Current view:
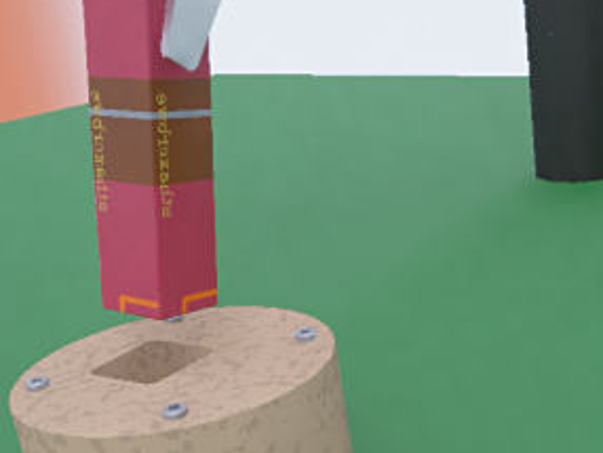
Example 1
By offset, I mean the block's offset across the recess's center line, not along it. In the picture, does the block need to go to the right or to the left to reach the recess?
It needs to go to the left.

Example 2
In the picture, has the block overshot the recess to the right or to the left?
It has overshot to the right.

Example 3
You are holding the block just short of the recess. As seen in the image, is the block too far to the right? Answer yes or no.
Yes

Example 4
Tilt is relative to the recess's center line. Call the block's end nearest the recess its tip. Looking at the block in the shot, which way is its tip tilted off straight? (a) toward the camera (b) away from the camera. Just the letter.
a

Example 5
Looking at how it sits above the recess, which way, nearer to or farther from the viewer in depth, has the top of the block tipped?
Away from the viewer

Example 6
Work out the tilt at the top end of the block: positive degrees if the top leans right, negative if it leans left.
+9.2°

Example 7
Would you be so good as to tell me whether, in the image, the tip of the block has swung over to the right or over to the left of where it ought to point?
It has swung 9.2° over to the left.
